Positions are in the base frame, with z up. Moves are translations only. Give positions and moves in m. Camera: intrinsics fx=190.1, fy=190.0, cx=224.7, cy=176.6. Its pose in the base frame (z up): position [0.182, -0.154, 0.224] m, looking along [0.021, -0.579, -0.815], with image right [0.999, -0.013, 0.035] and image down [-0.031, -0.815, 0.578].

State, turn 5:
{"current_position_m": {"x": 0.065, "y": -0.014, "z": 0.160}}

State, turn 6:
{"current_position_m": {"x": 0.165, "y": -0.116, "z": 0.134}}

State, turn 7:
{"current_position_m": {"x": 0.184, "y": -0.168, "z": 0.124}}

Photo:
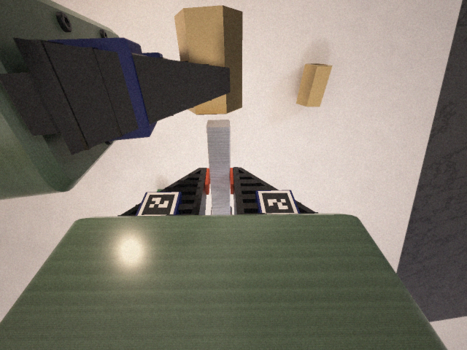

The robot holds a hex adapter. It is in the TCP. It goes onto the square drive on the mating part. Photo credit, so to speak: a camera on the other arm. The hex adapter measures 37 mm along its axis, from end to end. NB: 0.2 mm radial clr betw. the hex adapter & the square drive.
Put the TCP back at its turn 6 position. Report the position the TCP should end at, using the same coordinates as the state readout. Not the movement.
{"x": 0.165, "y": -0.116, "z": 0.134}
